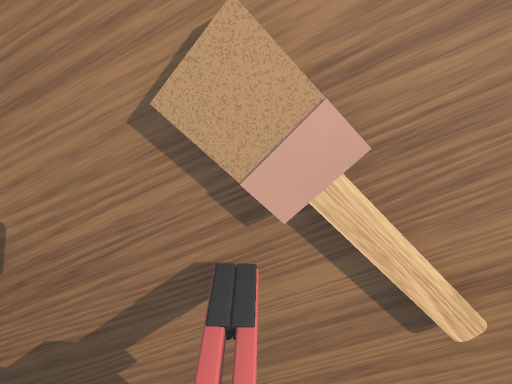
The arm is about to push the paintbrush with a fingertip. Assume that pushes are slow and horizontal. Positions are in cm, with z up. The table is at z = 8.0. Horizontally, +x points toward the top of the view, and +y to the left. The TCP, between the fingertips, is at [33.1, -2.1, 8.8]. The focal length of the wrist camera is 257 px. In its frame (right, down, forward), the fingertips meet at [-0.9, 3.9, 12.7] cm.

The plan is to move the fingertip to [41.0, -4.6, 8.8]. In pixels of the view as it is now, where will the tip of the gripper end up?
[296, 103]

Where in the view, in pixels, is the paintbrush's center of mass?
[327, 189]

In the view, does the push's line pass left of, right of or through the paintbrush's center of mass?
Left of it

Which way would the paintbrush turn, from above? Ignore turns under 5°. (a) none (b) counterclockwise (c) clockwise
c
